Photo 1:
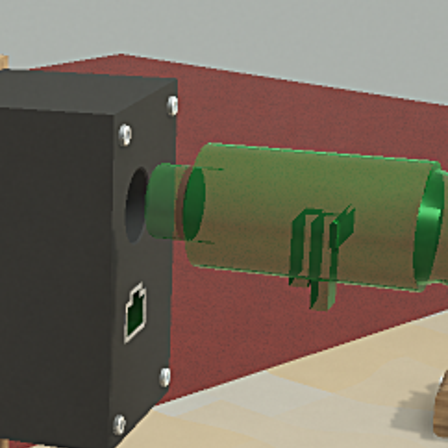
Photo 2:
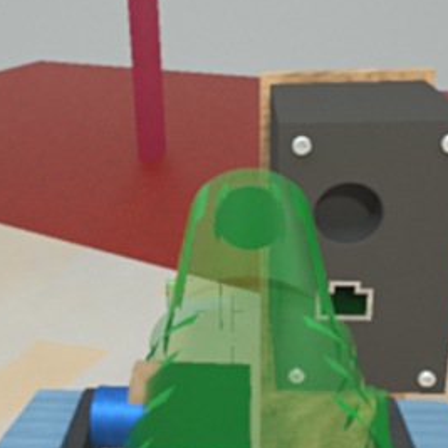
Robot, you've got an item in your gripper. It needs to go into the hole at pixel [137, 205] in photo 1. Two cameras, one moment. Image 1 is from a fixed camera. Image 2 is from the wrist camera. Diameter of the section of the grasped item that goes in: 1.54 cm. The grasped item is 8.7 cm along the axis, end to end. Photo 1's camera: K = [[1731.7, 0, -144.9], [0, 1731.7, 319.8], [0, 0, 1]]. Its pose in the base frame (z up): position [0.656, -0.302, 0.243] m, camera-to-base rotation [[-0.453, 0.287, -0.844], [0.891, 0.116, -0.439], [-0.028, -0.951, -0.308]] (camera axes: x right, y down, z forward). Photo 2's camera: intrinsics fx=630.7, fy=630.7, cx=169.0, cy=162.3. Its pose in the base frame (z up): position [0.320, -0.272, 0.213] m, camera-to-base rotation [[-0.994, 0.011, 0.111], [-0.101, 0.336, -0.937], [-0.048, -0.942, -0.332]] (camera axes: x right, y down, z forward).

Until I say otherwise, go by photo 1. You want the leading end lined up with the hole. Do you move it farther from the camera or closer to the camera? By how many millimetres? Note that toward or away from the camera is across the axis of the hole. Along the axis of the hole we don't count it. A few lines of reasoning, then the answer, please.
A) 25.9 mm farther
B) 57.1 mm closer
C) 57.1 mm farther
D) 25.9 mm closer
Photo 1: leading end at x=156, y=200, hole at x=137, y=205
Photo 2: leading end at x=249, y=204, hole at x=348, y=214
Let g be the gap along the axis, d the offset away from photo 1's camera, and s the offset downward in photo 1
s ≈ -1.5 mm
In photo 1 it looks 3.6 mm out along the axis: 0.95 g + 0.3 d = 3.6
In photo 2 it looks -19.8 mm across the axis (right is positive): 0.8 d - 0.6 s = -19.8
Solving: g = 12.0 mm, d = -25.9 mm
Answer: A

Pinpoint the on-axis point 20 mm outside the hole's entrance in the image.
x=225, y=213

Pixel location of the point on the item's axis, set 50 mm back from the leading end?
x=403, y=224

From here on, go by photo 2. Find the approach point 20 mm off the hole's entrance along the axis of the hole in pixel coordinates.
x=363, y=252

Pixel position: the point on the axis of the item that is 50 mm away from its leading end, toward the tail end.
x=250, y=331

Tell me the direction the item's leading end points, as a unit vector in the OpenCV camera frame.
[0.12, -0.34, 0.93]

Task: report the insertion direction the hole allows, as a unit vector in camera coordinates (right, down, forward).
[0.10, -0.34, 0.94]

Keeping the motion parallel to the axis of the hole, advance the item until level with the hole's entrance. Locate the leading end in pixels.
x=248, y=185

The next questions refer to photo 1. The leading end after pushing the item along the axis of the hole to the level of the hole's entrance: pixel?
x=101, y=195

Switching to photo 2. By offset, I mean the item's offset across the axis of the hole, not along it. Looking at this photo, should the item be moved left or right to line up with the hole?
It should be moved right.

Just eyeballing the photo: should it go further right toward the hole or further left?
It should go further right.
